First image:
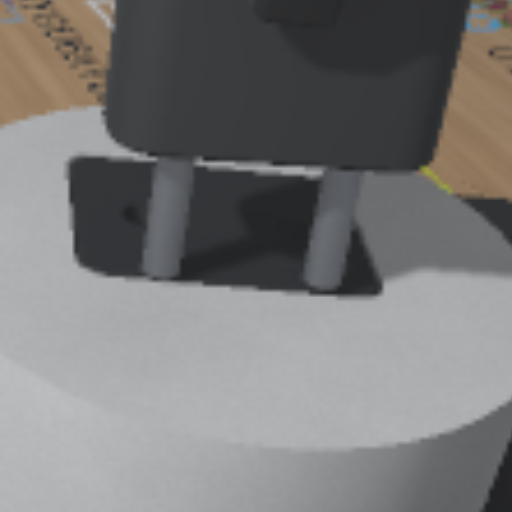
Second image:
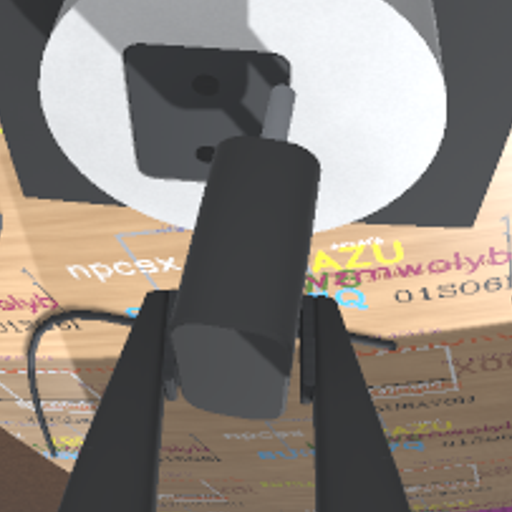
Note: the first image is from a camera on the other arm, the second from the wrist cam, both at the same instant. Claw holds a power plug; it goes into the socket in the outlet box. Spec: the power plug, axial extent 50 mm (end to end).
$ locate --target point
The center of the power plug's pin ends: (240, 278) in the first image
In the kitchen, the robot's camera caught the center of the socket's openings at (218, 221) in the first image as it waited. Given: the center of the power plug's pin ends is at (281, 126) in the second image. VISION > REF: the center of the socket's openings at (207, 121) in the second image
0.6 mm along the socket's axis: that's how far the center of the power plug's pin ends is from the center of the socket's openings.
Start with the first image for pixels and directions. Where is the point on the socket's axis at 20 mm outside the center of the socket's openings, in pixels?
(251, 74)

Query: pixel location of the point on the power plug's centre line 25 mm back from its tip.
(276, 72)

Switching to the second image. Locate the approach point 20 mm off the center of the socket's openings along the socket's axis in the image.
(194, 208)

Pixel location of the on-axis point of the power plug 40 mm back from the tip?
(242, 320)

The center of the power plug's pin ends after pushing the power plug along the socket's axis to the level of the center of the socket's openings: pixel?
(281, 124)

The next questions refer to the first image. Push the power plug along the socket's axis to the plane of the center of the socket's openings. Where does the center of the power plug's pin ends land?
(239, 283)

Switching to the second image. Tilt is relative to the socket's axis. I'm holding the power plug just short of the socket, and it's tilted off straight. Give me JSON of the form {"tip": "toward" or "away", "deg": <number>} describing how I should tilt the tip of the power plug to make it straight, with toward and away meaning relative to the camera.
{"tip": "away", "deg": 2}

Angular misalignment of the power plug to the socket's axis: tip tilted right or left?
right

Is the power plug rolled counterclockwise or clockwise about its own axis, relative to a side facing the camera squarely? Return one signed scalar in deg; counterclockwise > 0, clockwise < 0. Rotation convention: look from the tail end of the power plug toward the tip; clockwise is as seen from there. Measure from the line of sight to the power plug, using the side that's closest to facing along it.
5
